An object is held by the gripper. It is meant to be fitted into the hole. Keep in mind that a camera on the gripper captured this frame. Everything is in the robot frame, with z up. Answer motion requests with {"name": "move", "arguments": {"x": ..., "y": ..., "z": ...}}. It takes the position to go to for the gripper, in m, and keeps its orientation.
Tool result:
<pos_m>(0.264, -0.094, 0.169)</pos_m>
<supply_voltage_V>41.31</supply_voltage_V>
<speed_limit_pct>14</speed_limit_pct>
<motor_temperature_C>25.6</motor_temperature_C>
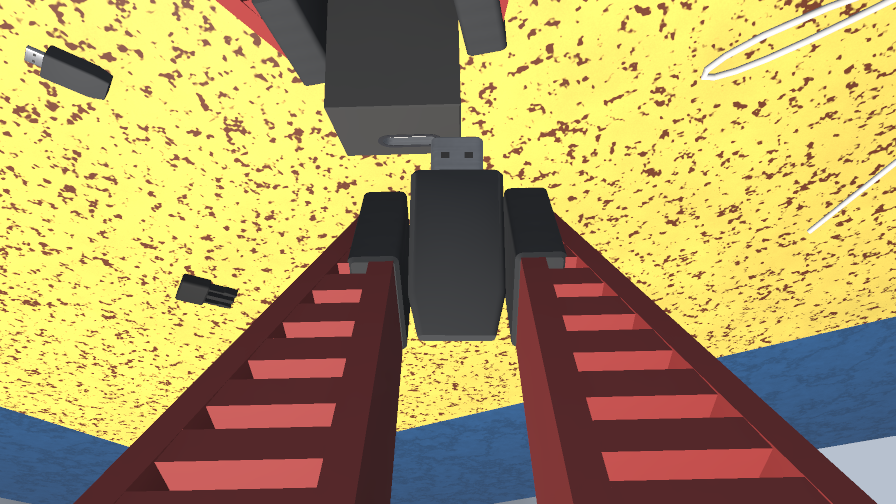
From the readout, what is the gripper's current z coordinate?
0.169 m

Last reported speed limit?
14%
